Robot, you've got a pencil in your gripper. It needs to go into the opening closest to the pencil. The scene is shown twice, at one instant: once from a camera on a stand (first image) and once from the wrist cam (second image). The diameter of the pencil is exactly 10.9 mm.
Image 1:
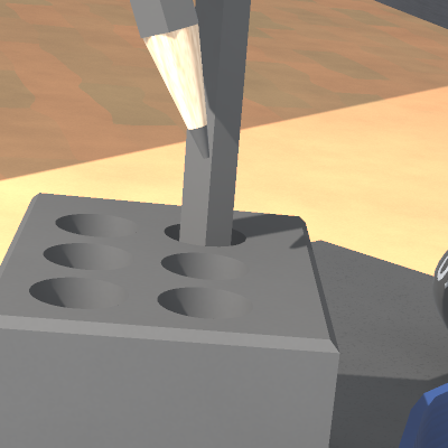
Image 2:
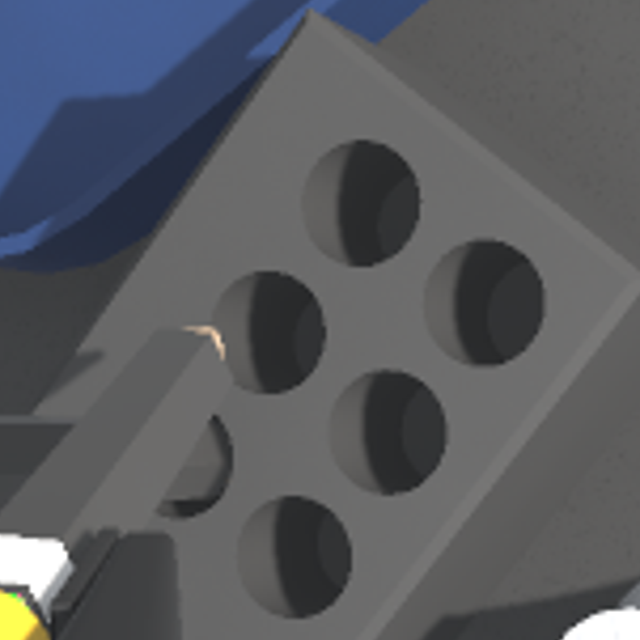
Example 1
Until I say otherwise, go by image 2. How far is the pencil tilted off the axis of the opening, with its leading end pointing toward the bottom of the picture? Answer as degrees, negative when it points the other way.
-13
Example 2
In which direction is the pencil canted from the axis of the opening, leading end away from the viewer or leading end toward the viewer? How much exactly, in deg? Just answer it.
Away, 16 degrees
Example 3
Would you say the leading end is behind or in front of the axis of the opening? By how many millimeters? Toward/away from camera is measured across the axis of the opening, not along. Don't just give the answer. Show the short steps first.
Image 2: leading end at (213, 331), opening at (267, 333)
Image 1: leading end at (206, 157), opening at (205, 265)
Let g be the gap along the axis, d the offset away from image 2's camera, and s the offset downward in image 2
s ≈ 0.5 mm
In image 2 it looks 6.0 mm out along the axis: 0.37 g + 0.93 d = 6.0
In image 1 it looks 18.0 mm out along the axis: 0.96 g + 0.16 d + 0.25 s = 18.0
Solving: g = 18.8 mm, d = -1.0 mm
=> In front, 1.0 mm
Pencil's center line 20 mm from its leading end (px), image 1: (172, 37)
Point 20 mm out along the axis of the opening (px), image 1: (214, 151)
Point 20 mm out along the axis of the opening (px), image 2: (201, 325)
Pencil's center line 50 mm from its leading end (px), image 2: (128, 448)
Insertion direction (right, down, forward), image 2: [0.24, -0.07, 0.97]
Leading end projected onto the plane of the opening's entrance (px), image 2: (274, 338)
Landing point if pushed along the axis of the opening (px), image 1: (198, 265)
